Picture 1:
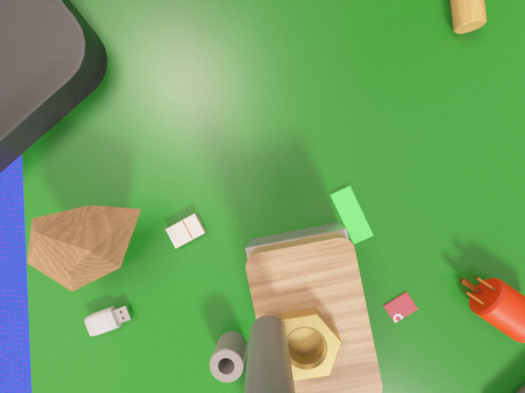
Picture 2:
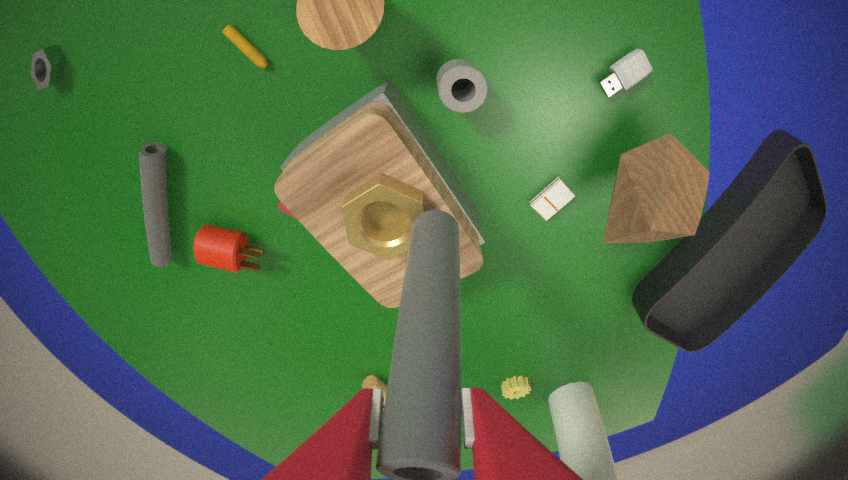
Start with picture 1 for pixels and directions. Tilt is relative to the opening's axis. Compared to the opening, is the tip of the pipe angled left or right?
Left.
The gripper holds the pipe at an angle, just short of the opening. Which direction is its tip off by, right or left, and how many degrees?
Left, 3 degrees
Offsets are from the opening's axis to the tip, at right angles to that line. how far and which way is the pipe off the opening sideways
21.8 mm left
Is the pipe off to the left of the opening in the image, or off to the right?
It's off to the left.
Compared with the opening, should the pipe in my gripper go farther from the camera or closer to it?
It should go farther from the camera.
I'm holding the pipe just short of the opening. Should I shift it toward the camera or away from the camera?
I should shift it away from the camera.
